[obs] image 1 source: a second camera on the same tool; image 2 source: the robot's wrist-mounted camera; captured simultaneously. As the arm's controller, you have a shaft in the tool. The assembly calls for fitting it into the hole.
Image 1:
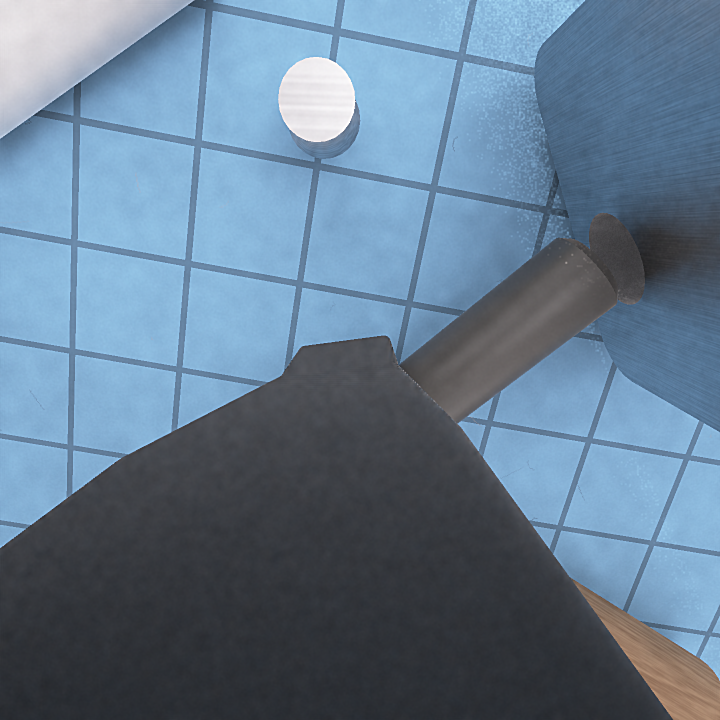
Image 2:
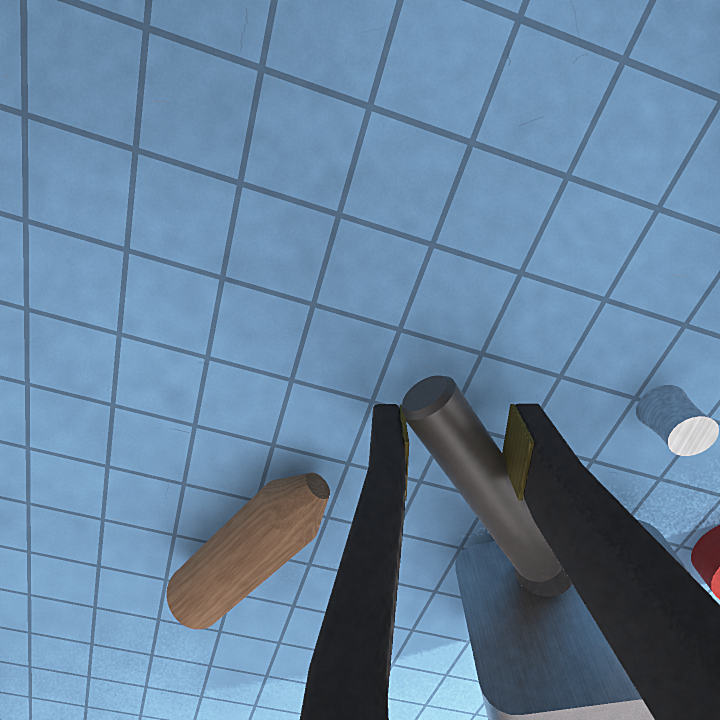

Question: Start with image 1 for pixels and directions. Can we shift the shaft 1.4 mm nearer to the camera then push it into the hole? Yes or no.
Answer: No. Tilt the shaft's back end 18.1° toward the top of the picture and 5.5° nearer to the camera, pivoting on its tip. Then make that move, and push it straight in.
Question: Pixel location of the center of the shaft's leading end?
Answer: (591, 266)
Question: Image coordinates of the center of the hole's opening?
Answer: (614, 259)
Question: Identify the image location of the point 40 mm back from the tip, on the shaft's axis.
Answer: (453, 373)
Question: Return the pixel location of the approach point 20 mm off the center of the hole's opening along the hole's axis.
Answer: (529, 292)
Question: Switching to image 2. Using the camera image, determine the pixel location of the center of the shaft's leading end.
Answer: (541, 560)
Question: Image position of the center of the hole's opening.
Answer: (543, 571)
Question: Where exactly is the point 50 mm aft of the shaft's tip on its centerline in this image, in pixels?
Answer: (483, 477)
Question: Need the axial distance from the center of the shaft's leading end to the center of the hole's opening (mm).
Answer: 4.6 mm
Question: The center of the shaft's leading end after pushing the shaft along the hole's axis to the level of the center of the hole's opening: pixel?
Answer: (542, 567)
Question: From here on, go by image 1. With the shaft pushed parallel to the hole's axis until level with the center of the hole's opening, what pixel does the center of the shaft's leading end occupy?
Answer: (611, 258)
